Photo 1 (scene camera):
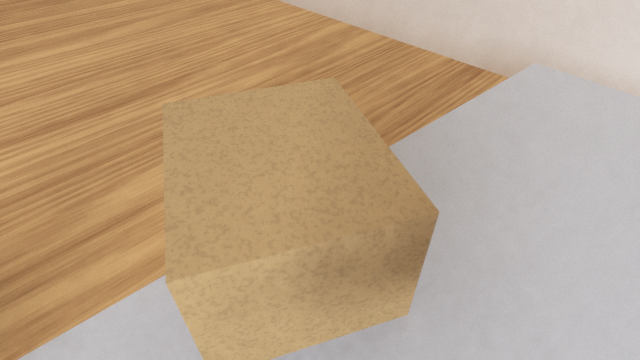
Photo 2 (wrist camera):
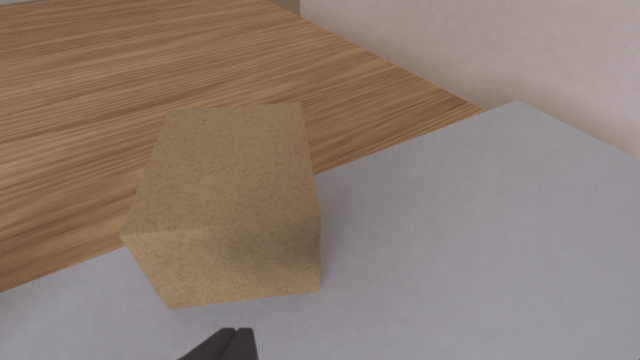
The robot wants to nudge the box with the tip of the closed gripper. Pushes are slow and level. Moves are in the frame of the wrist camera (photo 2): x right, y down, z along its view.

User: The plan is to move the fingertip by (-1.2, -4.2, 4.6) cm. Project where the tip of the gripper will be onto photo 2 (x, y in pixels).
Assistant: (236, 217)

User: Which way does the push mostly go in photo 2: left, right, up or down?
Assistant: up

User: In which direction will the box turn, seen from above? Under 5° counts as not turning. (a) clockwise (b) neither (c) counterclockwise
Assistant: b
